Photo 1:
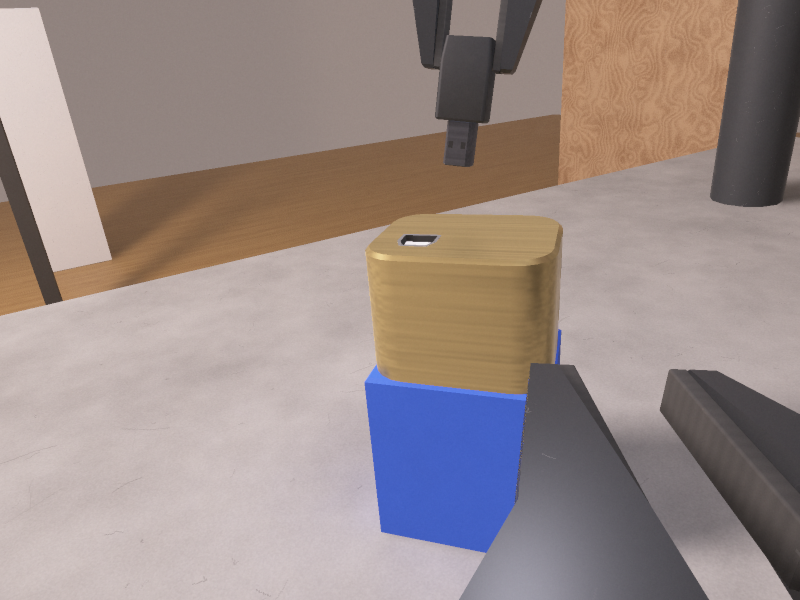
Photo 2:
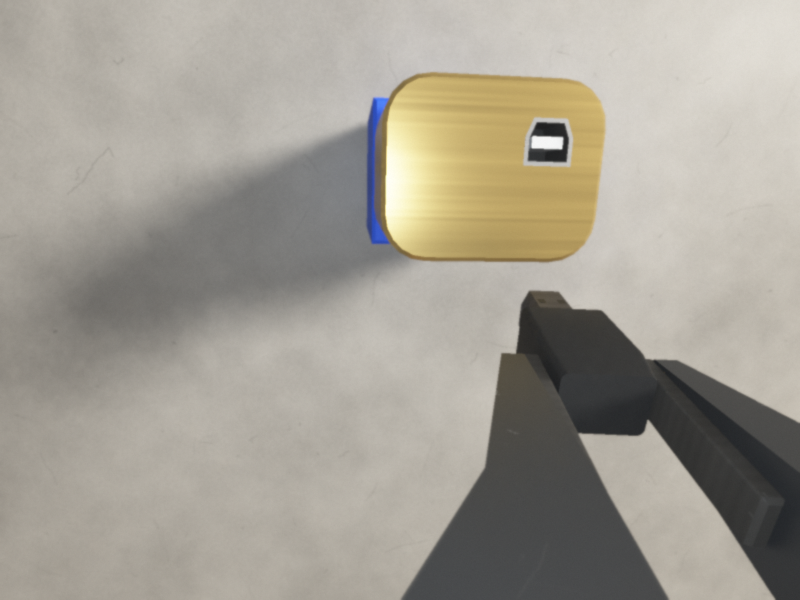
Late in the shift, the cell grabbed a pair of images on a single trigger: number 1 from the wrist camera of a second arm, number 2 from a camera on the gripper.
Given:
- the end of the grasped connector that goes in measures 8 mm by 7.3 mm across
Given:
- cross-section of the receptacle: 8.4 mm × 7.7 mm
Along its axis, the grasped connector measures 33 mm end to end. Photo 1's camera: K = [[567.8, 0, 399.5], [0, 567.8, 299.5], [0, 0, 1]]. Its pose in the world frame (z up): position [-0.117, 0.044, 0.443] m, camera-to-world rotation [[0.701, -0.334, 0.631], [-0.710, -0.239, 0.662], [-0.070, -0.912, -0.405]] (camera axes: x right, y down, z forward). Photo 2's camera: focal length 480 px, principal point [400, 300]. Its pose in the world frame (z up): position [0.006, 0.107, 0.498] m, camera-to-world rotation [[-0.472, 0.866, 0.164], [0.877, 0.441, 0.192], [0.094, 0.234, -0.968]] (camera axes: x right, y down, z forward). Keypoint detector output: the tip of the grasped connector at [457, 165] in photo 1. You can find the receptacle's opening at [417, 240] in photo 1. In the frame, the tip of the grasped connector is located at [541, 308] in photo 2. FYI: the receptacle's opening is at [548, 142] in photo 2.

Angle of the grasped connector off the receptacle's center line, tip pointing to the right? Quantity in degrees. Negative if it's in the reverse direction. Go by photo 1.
-9
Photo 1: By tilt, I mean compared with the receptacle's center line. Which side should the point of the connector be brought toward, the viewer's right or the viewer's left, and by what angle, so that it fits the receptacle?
The viewer's right, 9°
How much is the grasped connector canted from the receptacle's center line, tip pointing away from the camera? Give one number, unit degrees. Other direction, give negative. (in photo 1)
-6
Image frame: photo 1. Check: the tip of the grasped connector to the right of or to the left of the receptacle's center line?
right
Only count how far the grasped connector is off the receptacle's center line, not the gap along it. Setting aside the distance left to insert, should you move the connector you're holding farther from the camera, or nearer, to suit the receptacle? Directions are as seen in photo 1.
Nearer
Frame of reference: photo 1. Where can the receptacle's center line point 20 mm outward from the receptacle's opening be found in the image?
[412, 158]
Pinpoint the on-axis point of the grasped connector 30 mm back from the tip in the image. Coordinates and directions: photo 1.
[470, 51]
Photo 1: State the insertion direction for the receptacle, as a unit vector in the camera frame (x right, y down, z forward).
[0.07, 0.91, 0.40]
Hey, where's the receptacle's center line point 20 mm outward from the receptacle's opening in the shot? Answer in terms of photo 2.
[597, 132]
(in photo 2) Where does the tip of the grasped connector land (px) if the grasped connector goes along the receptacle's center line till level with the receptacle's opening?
[520, 294]
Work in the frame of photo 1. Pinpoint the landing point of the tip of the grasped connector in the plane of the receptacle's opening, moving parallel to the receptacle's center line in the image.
[458, 206]
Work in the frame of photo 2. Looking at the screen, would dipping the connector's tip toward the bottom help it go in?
Yes
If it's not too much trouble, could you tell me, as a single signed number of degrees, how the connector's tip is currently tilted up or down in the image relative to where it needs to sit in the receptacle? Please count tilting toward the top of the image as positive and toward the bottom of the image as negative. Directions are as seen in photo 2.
+9°
